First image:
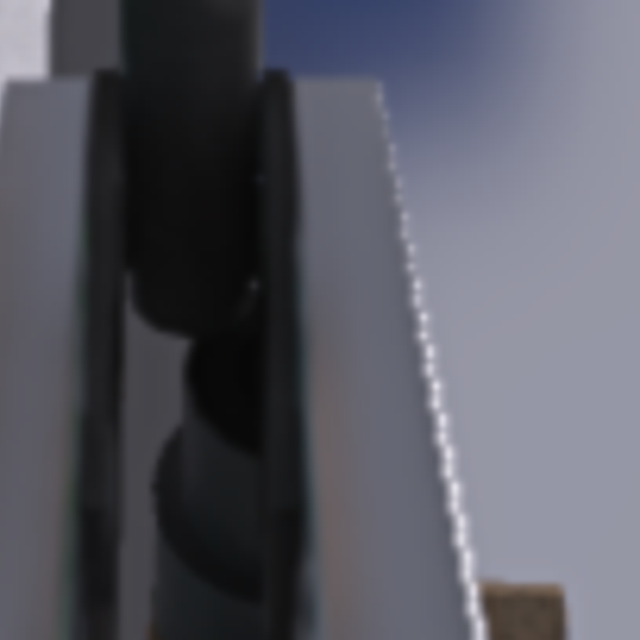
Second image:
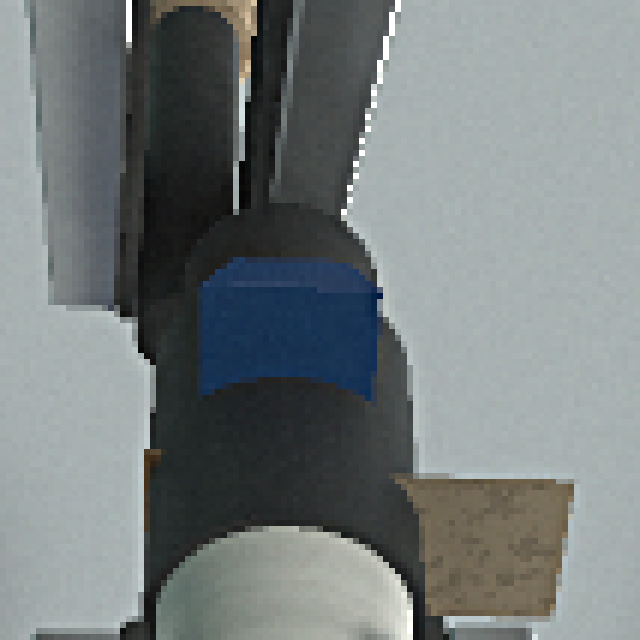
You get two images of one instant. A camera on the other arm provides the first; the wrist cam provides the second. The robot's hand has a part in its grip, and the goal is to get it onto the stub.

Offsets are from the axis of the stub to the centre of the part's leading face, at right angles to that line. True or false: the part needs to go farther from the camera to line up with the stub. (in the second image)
True
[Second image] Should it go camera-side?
No.
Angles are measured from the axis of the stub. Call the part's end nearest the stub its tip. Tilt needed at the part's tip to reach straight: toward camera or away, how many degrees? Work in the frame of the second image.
Toward, 2°
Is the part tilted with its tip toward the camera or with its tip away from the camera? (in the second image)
It's tilted 2° with its tip away from the camera.
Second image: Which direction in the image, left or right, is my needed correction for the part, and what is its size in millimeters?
Left, 7 mm
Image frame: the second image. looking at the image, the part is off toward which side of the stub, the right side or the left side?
the right side
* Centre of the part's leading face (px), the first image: (304, 369)
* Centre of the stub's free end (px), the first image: (191, 288)
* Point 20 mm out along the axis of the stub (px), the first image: (191, 486)
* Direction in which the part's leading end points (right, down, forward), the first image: [0.00, -0.70, -0.72]
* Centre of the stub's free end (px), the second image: (185, 337)
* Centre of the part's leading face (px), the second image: (280, 284)
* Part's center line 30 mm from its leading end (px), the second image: (283, 562)
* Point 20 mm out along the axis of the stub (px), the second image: (180, 522)
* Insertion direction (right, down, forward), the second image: [-0.03, -0.76, 0.65]
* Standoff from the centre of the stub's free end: 0.000 m
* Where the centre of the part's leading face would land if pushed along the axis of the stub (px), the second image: (280, 281)
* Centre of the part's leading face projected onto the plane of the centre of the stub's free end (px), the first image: (304, 365)
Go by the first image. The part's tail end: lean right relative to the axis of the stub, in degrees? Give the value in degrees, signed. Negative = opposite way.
0
